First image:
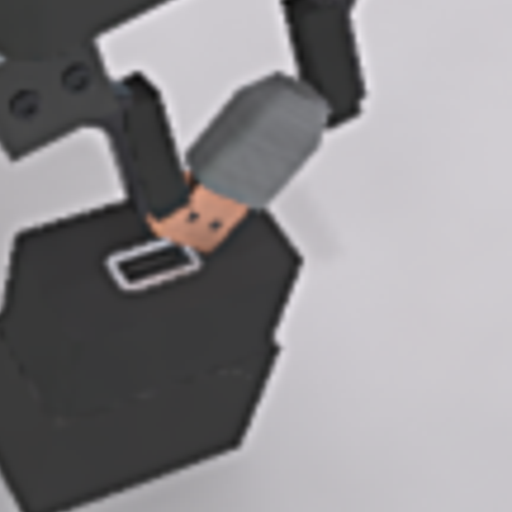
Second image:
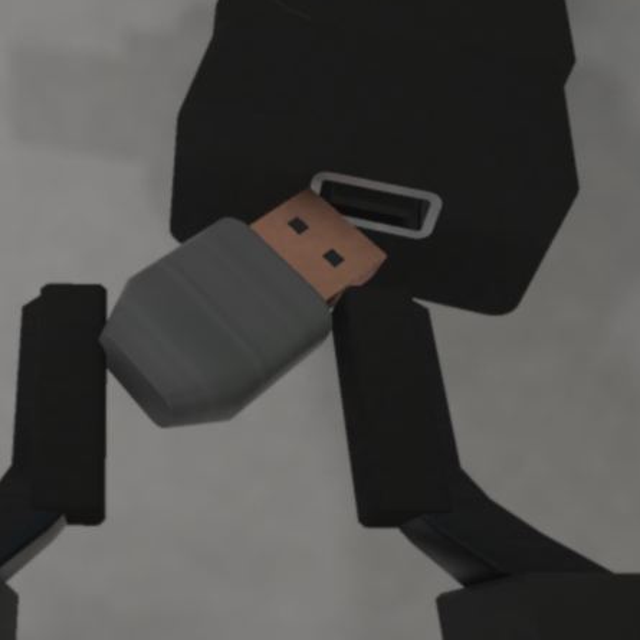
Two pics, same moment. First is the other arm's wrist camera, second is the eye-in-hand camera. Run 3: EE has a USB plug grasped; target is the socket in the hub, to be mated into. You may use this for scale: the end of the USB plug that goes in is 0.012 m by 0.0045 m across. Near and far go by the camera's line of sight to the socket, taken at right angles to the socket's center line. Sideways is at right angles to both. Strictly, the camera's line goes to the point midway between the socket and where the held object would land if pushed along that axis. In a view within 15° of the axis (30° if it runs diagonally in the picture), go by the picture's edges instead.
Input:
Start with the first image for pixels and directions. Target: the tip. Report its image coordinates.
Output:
(177, 236)
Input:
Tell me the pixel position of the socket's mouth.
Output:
(154, 263)
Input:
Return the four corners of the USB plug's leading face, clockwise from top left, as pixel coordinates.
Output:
(146, 216), (199, 236), (208, 254), (155, 236)
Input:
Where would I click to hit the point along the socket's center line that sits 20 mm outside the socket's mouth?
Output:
(177, 180)
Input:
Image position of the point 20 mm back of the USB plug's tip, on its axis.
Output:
(254, 147)
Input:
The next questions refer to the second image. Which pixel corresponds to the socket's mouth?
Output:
(371, 205)
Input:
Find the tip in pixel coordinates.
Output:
(340, 230)
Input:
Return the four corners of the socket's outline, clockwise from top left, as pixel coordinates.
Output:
(322, 178), (432, 200), (420, 231), (315, 209)
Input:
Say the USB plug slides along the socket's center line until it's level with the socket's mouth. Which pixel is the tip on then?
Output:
(345, 198)
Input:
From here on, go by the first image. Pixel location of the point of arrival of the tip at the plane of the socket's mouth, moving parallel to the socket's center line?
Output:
(171, 258)
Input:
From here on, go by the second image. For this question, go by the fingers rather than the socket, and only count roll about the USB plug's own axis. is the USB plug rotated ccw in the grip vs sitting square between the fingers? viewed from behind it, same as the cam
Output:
no
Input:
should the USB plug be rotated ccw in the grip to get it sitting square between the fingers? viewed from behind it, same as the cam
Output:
yes
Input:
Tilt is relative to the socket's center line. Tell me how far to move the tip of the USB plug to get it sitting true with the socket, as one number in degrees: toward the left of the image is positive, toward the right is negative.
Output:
31°
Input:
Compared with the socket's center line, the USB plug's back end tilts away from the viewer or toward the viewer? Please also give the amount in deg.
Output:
4° toward
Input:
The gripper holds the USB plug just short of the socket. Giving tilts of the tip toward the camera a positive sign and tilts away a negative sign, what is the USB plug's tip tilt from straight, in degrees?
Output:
-4°
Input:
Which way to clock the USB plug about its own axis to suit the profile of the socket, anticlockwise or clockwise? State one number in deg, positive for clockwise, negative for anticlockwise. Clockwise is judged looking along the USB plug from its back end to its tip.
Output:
-12
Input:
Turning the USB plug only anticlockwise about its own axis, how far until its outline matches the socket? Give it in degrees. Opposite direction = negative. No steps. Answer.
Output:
+12
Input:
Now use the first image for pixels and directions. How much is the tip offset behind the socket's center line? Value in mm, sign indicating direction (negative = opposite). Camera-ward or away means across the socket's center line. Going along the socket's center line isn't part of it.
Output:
+1.9
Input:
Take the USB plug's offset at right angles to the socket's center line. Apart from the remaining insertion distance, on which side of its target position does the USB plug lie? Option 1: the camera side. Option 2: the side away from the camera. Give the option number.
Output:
2
